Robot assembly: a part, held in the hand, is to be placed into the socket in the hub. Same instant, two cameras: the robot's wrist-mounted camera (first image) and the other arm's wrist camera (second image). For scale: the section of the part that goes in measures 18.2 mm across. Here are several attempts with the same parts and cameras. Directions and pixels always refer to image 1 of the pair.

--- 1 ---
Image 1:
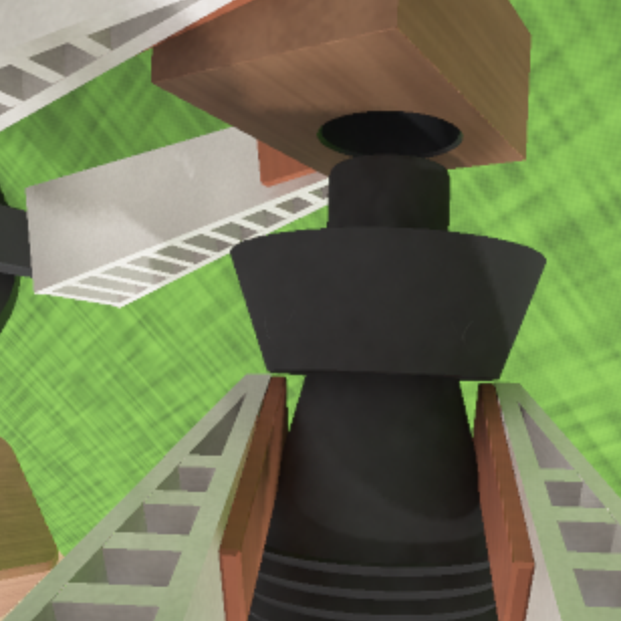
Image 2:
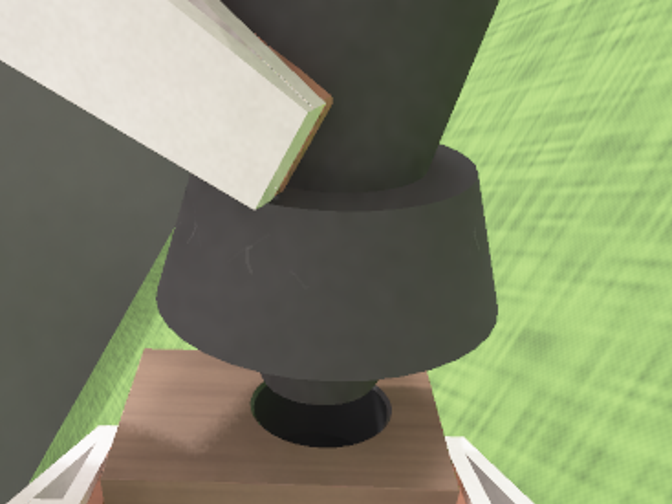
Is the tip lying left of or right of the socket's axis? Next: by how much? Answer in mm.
right, 0.2 mm
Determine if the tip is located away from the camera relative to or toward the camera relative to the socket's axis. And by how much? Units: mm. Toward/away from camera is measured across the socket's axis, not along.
toward, 0.8 mm
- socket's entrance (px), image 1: (389,138)

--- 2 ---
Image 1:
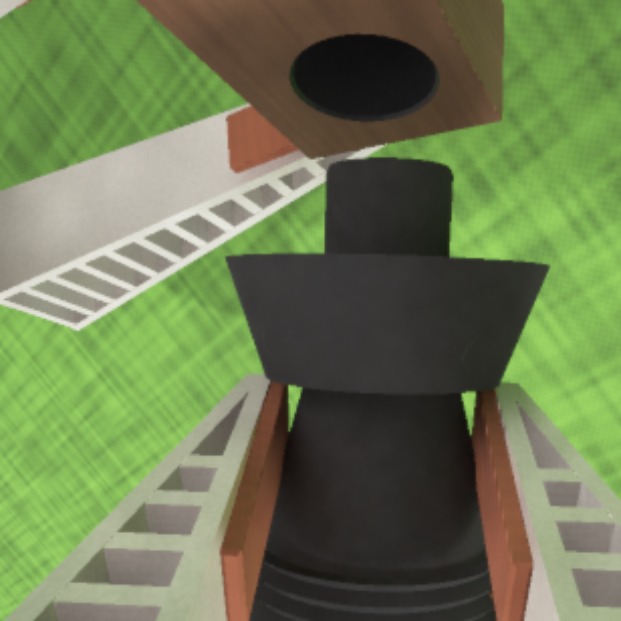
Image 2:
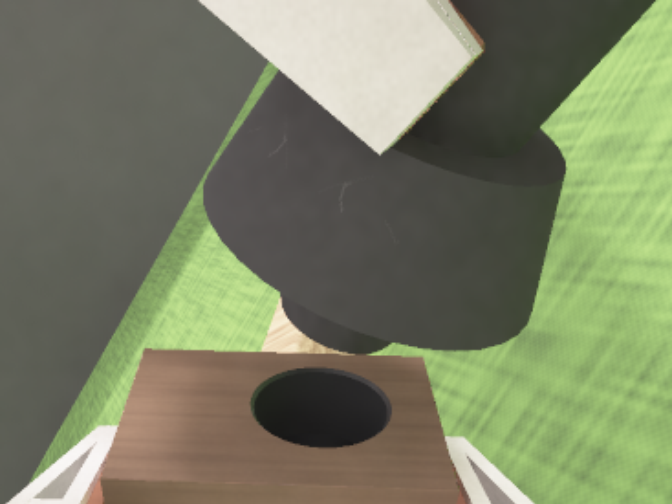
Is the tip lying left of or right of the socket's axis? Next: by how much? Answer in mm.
right, 4.2 mm
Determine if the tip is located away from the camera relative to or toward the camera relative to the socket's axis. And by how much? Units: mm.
toward, 0.1 mm
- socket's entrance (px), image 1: (364,81)

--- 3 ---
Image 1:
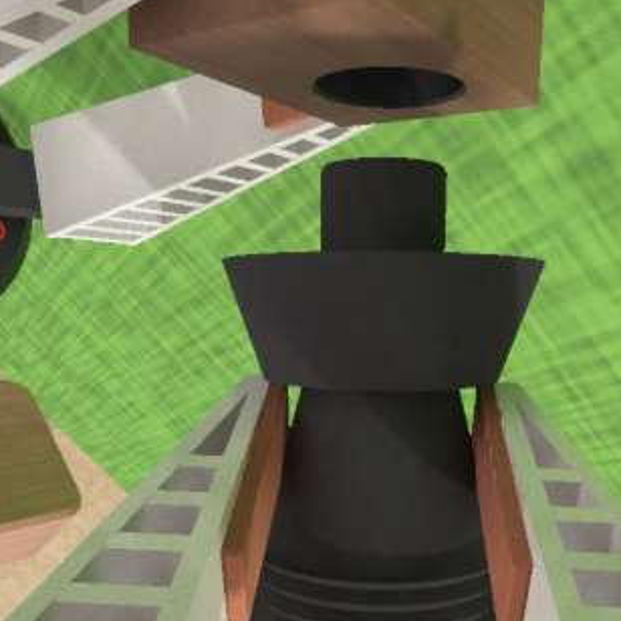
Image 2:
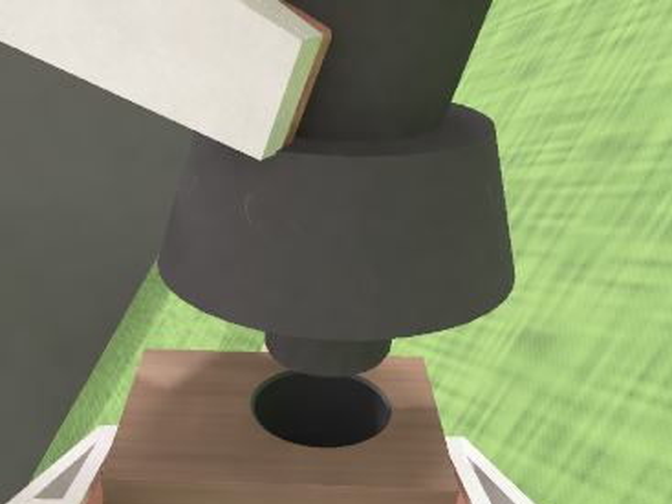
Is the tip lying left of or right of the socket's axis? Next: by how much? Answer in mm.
left, 0.4 mm
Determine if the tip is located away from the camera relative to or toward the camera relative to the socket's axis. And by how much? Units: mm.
away, 0.5 mm
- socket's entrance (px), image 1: (388,89)

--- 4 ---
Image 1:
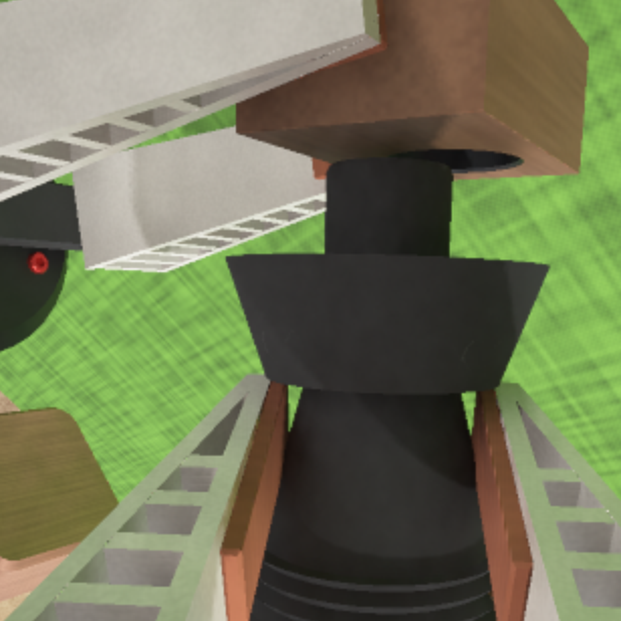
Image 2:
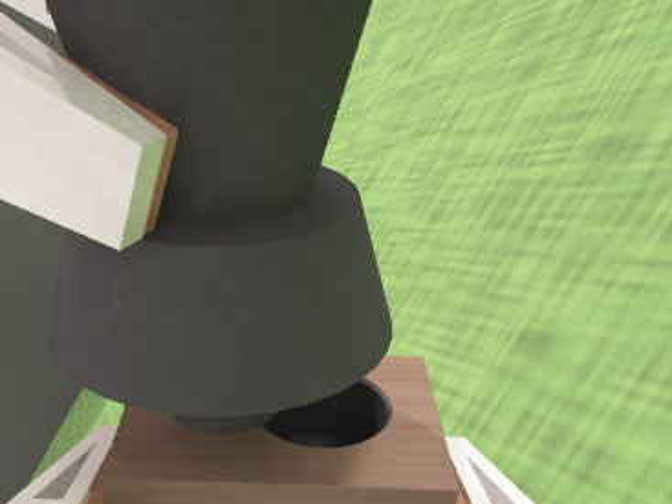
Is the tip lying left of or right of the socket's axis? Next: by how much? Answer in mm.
left, 9.3 mm
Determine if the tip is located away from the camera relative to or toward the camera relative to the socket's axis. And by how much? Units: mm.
toward, 11.9 mm
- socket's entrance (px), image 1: (452,162)

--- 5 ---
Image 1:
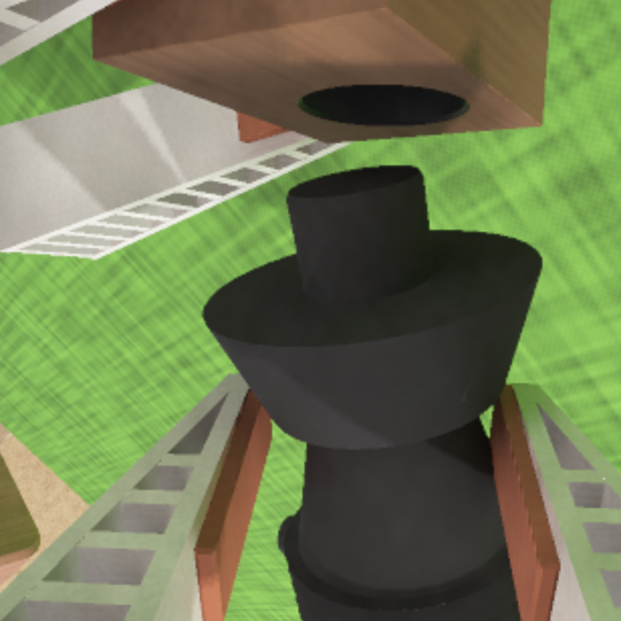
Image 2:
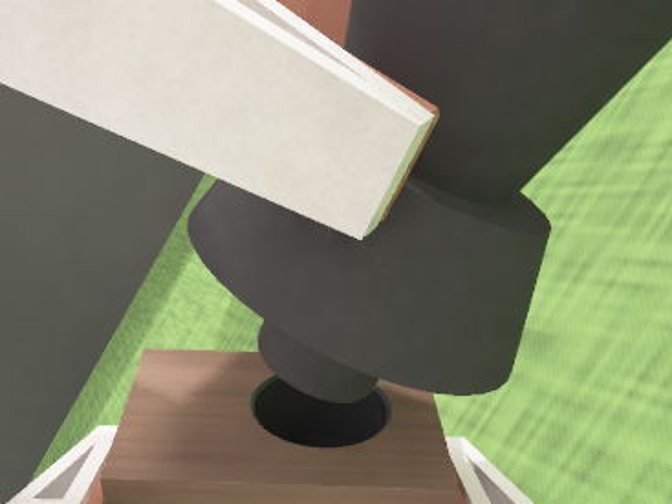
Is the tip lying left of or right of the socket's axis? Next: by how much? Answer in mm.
left, 3.5 mm
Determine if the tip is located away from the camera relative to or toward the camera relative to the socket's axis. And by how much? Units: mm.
away, 0.1 mm
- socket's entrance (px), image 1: (383,107)

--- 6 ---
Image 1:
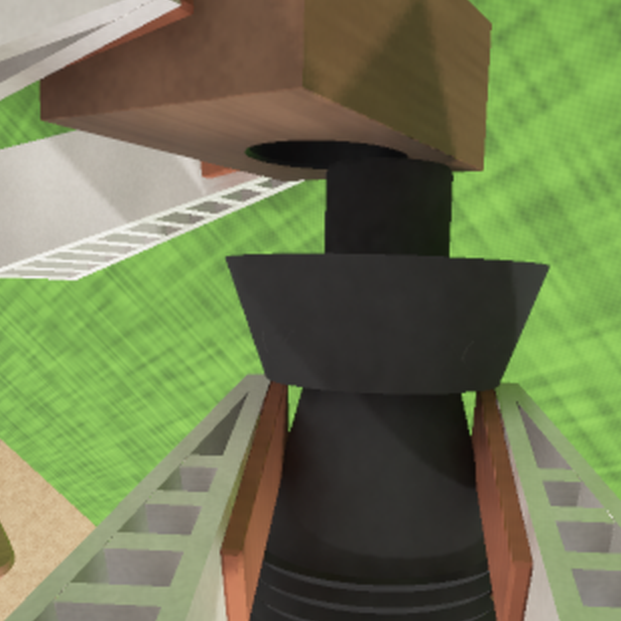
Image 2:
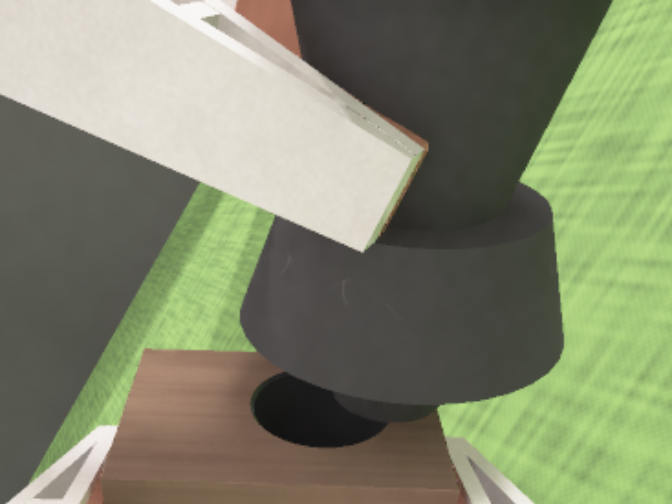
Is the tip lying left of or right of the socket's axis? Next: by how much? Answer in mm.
right, 8.7 mm
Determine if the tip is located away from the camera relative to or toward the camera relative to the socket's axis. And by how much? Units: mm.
away, 7.2 mm
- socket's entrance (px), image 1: (326,156)
